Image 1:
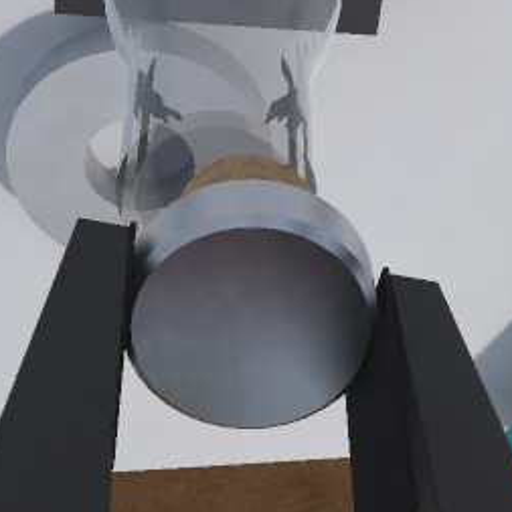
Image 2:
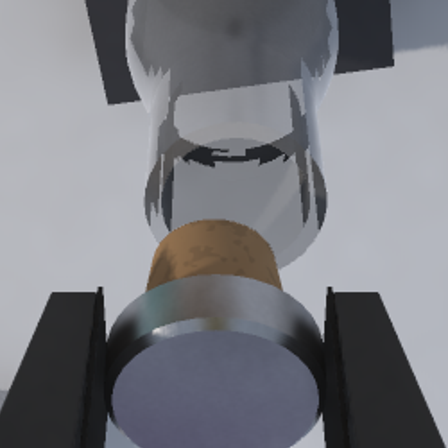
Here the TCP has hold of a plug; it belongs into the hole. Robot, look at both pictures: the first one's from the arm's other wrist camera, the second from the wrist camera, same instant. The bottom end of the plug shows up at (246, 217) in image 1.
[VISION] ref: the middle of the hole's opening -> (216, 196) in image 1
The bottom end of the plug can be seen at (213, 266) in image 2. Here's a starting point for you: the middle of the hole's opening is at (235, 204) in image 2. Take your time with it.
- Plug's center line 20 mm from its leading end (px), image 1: (250, 314)
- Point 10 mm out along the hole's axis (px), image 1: (214, 248)
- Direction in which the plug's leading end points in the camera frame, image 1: [-0.02, -0.57, 0.82]
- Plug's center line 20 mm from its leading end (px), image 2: (215, 382)
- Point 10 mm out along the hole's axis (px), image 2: (236, 247)
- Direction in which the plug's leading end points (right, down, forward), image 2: [-0.01, -0.74, 0.67]
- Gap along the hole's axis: 8 mm
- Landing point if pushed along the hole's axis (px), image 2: (213, 230)
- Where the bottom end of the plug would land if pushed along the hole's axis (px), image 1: (246, 173)

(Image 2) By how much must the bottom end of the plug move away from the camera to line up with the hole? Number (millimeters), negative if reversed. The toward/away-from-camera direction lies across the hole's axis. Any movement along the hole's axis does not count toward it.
-4

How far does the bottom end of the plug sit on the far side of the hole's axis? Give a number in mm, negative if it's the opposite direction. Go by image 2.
4

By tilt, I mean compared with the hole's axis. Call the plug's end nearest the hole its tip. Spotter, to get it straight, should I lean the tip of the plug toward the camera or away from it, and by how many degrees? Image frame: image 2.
Away from the camera, 8.0°

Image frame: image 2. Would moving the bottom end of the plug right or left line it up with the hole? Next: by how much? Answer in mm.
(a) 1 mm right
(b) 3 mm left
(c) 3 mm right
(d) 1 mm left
c

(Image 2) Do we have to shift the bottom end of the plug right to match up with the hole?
Yes

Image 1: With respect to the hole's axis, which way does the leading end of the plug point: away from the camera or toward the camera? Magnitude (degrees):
Away, 7.9°

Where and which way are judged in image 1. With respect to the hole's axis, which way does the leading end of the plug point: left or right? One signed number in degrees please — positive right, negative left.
-1.1
